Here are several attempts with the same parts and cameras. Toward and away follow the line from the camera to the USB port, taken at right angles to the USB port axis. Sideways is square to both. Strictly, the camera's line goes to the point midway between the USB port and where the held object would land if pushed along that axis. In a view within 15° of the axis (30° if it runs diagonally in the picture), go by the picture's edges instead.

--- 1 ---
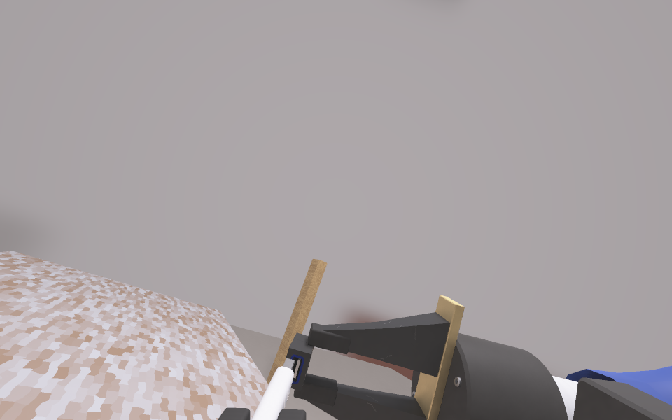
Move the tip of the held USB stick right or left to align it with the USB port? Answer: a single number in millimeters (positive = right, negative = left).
3
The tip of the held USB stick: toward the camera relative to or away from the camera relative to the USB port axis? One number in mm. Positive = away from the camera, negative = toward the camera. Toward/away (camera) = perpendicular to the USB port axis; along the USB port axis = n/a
-3
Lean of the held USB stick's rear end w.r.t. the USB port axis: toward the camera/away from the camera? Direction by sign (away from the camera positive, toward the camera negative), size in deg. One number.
1
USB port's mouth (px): [294, 369]

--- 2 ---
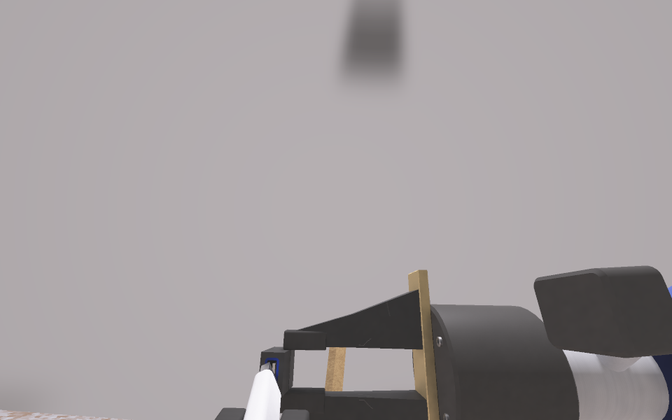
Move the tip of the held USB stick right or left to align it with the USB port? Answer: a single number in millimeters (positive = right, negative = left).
0
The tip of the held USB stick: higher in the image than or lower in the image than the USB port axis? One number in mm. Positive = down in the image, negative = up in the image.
0
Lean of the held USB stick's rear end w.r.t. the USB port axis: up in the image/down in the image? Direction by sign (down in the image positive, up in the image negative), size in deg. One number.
14
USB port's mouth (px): [271, 373]

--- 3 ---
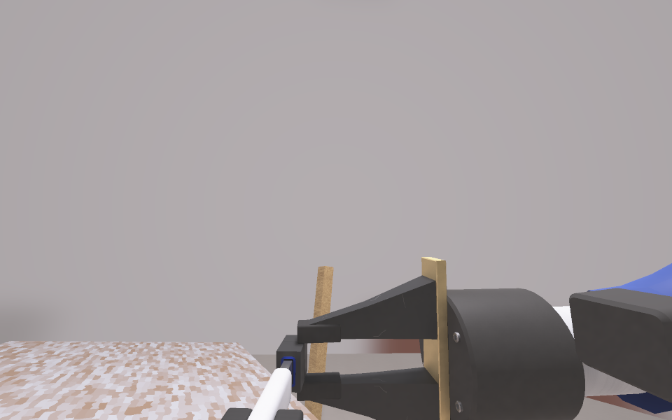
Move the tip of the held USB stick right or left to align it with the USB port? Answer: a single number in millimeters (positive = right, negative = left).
0
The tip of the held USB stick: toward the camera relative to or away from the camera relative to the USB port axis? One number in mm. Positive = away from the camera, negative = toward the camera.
0
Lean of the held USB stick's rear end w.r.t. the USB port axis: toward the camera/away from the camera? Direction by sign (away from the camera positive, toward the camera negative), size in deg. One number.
0
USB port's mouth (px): [288, 371]

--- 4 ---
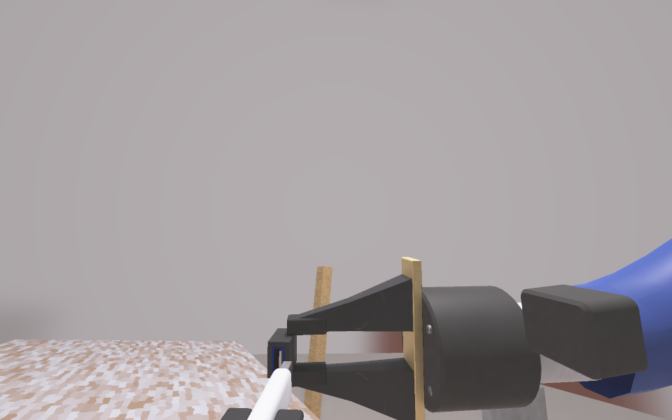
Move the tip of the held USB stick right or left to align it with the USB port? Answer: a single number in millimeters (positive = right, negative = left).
-8
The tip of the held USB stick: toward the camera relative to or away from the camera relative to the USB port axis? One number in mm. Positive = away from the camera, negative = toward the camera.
-6
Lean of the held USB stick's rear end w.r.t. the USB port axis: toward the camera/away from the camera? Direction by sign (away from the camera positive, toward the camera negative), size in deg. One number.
0
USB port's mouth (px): [278, 360]

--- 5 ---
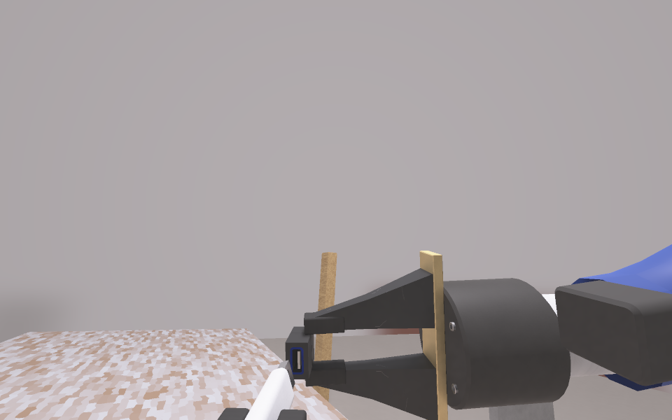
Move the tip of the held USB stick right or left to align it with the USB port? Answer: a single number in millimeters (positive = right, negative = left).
2
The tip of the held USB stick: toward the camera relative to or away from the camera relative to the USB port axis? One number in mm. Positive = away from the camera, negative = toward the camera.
0
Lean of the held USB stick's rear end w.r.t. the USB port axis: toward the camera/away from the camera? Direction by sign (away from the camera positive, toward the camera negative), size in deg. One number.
-3
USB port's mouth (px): [296, 360]
